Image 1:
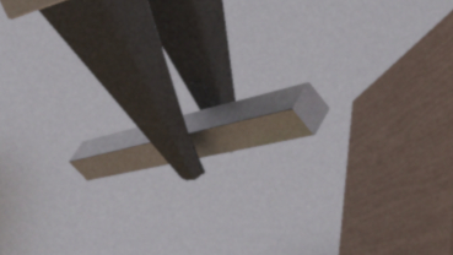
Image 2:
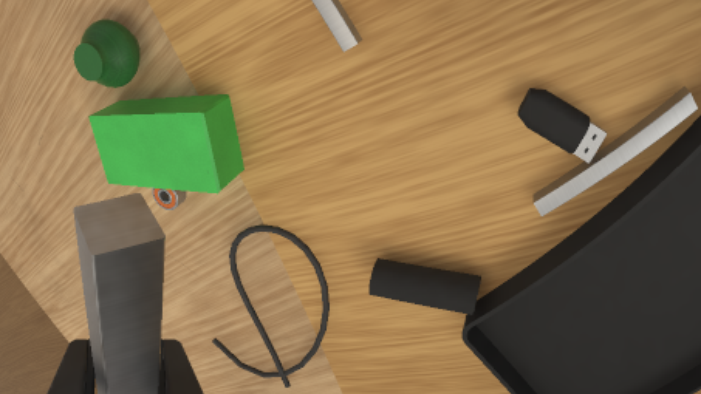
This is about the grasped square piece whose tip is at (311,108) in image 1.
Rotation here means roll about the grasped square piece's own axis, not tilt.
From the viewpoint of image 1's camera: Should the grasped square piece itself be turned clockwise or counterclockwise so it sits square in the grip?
Clockwise

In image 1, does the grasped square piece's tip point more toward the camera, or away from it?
Toward

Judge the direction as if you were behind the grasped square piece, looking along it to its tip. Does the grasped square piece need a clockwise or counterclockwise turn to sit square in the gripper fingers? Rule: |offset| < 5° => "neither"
Counterclockwise

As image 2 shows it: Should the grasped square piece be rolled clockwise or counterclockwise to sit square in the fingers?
Clockwise
